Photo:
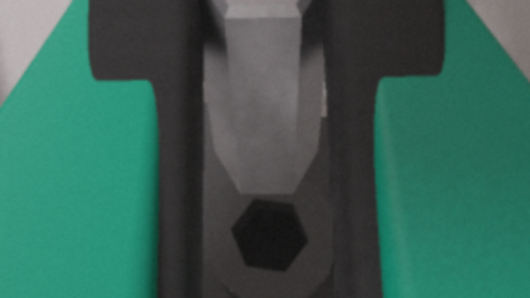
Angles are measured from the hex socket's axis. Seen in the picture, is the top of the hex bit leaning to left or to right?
right
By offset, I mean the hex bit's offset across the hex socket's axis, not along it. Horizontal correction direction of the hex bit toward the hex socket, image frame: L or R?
L
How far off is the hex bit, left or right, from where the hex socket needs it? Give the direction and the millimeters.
0.8 mm right
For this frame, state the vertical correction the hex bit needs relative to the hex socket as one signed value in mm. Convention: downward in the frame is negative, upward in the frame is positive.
-3.1 mm
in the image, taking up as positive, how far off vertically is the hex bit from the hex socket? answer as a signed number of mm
+3.1 mm
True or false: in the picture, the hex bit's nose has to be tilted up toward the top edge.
True
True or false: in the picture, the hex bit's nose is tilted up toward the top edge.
False
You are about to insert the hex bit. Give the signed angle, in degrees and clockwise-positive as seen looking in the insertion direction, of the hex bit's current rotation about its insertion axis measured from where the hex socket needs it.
-8°
